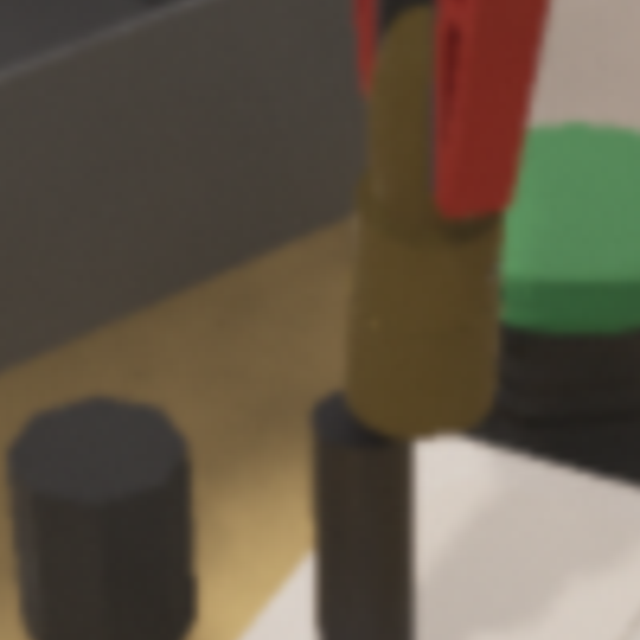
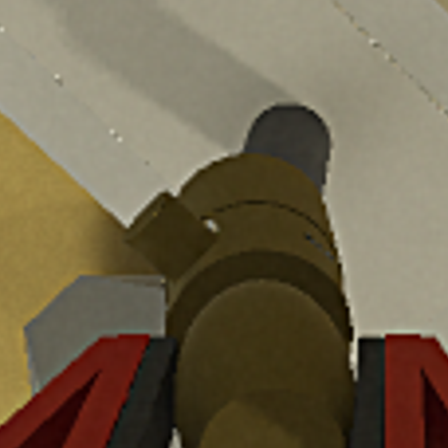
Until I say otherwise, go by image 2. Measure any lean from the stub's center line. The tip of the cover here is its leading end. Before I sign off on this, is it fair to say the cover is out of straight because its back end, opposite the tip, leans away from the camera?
No

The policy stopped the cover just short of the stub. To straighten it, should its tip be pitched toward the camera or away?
Its tip should be pitched toward the camera.

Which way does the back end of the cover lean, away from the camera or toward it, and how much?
Toward the camera, 3 degrees.

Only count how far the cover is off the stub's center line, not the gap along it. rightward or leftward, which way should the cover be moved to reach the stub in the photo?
rightward

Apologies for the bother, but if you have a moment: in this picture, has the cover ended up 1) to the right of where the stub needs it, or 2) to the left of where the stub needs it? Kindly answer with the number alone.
2

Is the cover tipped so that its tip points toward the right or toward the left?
Its tip points toward the left.

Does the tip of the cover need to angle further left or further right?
Further right

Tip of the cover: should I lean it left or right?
Right.

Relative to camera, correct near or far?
Far

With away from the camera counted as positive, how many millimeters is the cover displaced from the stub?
-7.0 mm

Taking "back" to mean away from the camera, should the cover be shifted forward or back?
back
